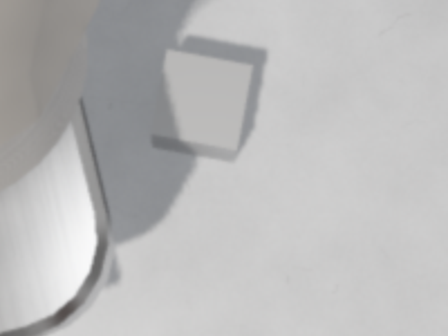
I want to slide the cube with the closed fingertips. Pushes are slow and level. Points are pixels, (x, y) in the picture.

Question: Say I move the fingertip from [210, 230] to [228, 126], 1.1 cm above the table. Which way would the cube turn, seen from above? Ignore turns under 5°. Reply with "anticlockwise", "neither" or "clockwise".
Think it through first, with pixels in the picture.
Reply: In the picture, it goes mostly up.
The center of mass is at [201, 107].
The push's line passes right of the center of mass.
Pushing up, right of the center of mass, turns it counterclockwise.
Answer: anticlockwise
